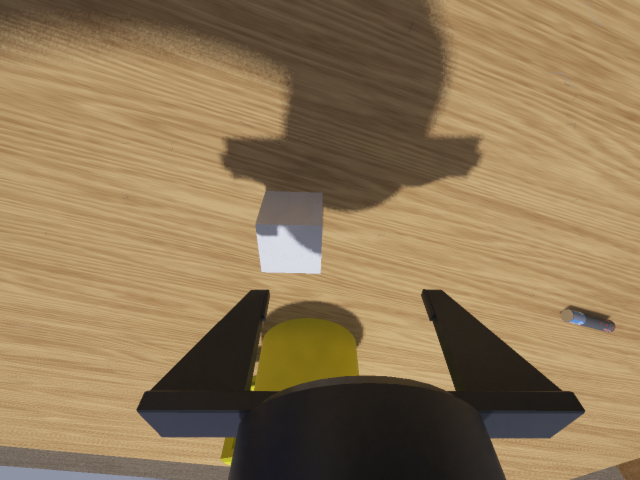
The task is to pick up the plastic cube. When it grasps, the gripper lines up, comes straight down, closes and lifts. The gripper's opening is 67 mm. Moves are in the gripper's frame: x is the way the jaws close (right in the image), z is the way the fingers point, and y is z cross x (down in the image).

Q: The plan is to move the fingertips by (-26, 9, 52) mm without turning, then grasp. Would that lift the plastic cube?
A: Yes

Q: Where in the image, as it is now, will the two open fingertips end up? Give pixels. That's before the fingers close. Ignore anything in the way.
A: (240, 236) and (352, 236)

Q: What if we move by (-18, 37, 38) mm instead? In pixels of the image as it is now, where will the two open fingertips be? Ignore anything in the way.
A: (256, 285) and (364, 285)

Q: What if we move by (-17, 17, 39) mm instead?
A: (252, 260) and (367, 260)

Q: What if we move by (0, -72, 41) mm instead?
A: (263, 93) and (431, 92)

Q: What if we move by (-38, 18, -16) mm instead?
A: (182, 348) and (335, 348)
